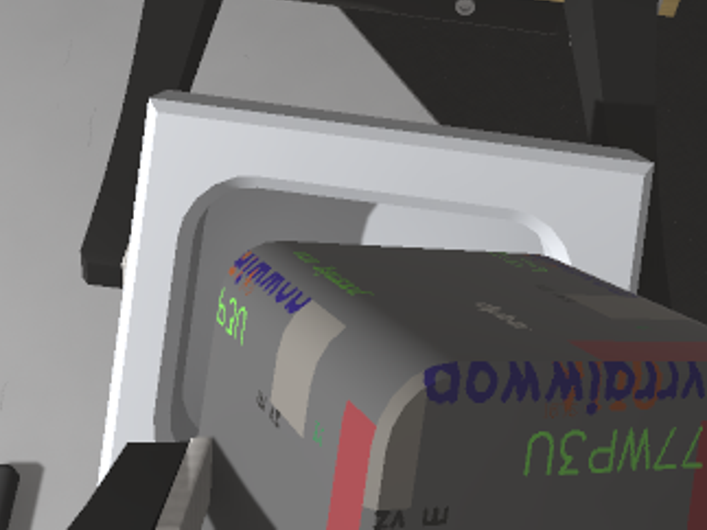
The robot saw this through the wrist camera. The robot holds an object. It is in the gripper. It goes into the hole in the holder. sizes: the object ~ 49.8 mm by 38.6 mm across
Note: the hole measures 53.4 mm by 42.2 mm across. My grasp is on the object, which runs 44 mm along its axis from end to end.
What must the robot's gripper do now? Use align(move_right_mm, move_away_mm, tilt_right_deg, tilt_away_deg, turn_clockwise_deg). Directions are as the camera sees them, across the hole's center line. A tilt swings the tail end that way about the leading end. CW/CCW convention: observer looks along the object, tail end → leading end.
align(-3.6, 0.3, -24, -3, -1)
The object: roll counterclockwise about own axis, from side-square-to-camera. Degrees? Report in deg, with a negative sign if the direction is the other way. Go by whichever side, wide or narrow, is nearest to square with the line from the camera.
35
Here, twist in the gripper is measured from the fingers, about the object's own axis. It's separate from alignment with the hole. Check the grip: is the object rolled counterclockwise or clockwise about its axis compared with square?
Clockwise
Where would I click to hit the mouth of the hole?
[363, 351]
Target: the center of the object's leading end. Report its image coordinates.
[392, 399]
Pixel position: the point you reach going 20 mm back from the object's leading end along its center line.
[471, 467]
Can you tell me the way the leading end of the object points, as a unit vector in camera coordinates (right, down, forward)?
[-0.43, -0.03, 0.90]
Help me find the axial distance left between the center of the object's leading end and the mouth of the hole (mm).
19.2
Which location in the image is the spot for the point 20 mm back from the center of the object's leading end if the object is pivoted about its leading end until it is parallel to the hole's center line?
[397, 469]
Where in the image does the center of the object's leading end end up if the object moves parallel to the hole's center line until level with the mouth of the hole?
[389, 348]
